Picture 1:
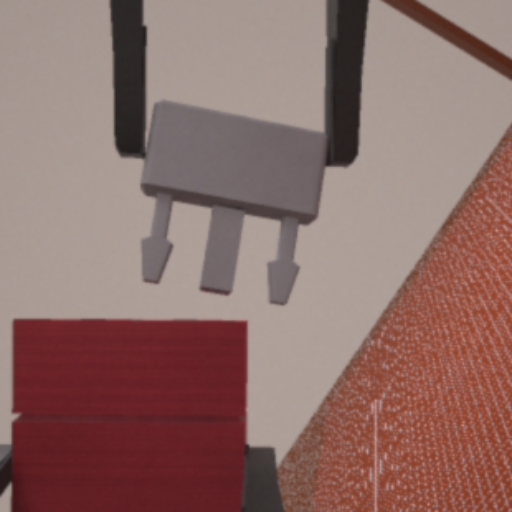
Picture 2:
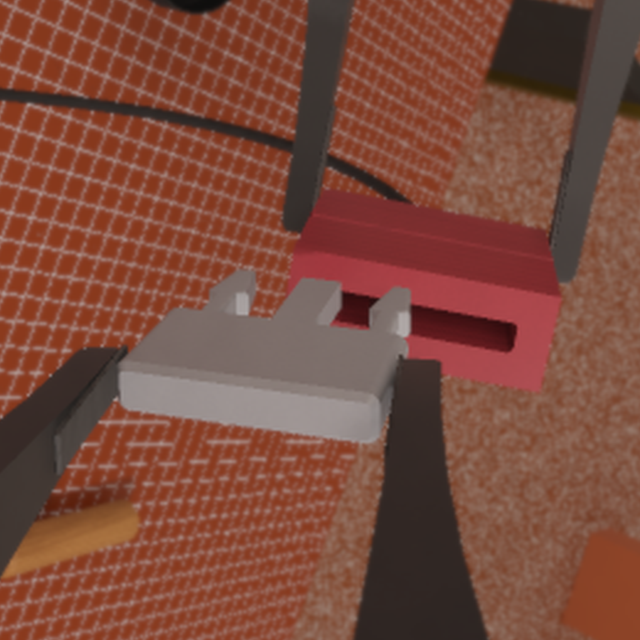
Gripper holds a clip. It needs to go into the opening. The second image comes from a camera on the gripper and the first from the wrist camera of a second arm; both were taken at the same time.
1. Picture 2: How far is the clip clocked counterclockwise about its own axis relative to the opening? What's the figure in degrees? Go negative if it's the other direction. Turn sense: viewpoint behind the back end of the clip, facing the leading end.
+8.0

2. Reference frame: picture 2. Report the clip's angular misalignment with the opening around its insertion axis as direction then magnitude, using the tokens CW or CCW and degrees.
CCW 8.0

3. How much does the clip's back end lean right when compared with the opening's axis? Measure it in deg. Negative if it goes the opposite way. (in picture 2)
-7.9

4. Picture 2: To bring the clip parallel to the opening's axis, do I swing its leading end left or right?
left

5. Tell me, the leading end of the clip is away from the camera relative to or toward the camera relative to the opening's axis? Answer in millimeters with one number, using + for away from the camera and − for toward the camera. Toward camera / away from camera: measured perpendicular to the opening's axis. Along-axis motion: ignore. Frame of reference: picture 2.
-3.5

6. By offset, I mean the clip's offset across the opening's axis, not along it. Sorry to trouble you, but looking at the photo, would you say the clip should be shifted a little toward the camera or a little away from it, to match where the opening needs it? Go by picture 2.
away

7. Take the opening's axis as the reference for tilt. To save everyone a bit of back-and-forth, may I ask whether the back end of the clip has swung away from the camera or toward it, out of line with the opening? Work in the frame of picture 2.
Away

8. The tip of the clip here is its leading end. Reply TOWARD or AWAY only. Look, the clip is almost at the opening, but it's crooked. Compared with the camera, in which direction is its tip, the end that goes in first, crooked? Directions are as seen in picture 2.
TOWARD

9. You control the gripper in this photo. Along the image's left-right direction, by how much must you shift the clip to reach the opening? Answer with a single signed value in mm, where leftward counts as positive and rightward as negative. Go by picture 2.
-16.6 mm

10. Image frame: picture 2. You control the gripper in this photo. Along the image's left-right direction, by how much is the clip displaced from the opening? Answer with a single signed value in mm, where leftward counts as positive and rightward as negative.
+16.6 mm

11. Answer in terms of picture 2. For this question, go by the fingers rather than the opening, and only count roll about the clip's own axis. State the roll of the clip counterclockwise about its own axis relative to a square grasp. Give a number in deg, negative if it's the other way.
-0.8
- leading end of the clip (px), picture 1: x=215, y=292
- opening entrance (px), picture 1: x=137, y=319
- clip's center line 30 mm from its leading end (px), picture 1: x=238, y=149
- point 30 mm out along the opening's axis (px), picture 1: x=138, y=175
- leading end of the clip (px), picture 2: x=322, y=291
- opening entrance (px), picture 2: x=418, y=320
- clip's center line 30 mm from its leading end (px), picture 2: x=259, y=382
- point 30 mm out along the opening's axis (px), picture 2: x=408, y=401
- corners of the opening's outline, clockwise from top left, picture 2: x=323, y=287, x=518, y=324, x=512, y=354, x=318, y=317
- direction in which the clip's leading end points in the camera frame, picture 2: [0.18, -0.31, 0.93]
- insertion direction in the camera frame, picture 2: [0.02, -0.24, 0.97]
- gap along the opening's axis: 5.6 mm
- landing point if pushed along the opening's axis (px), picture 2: x=327, y=279
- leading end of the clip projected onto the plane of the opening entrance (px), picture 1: x=214, y=320

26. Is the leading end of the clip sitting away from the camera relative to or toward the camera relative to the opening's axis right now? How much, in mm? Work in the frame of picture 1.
toward, 6.3 mm

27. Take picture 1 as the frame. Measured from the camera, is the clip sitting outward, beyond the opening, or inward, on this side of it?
Inward

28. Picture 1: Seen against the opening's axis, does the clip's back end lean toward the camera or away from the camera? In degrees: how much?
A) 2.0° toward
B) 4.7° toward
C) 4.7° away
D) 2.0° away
C
